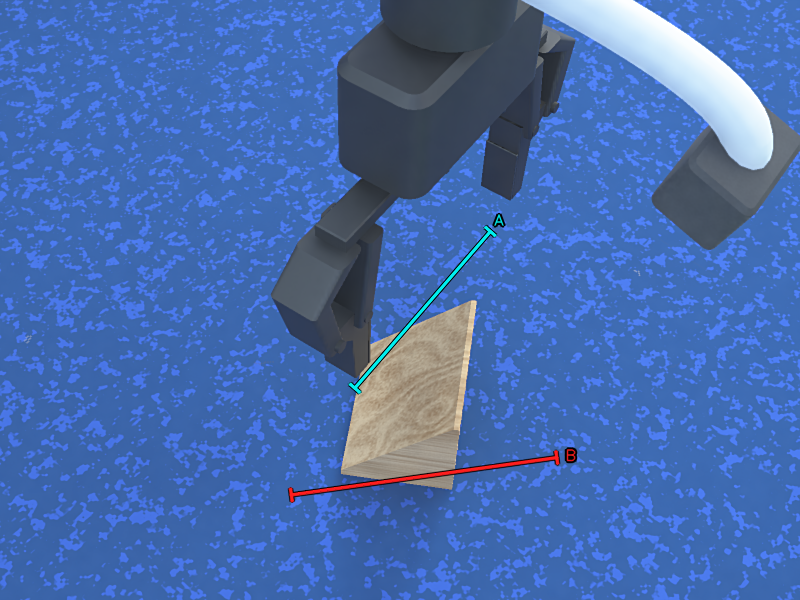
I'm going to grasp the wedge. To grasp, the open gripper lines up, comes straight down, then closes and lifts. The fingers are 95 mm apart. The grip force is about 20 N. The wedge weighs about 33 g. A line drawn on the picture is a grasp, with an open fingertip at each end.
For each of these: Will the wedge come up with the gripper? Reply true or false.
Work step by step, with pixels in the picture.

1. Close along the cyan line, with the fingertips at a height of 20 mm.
Open fingertips: (354, 388) and (490, 231)
Way in: clear.
The fingers overlap it by 6 mm from their tips.
They only catch its edge, so the first finger pushes it aside.
Answer: false
